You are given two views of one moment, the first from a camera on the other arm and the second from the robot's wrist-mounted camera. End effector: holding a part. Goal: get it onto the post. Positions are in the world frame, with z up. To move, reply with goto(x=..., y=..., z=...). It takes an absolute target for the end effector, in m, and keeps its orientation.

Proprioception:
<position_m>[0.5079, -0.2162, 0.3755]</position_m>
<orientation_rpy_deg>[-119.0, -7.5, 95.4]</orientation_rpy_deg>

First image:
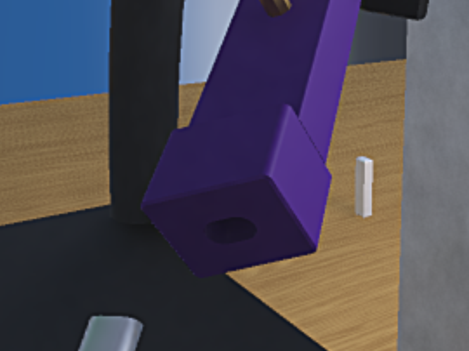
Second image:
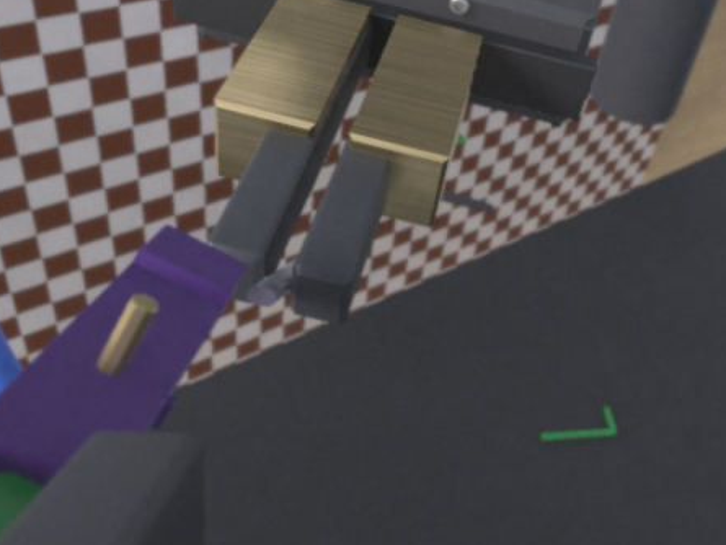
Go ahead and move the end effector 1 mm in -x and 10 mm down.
goto(x=0.5069, y=-0.2162, z=0.3655)
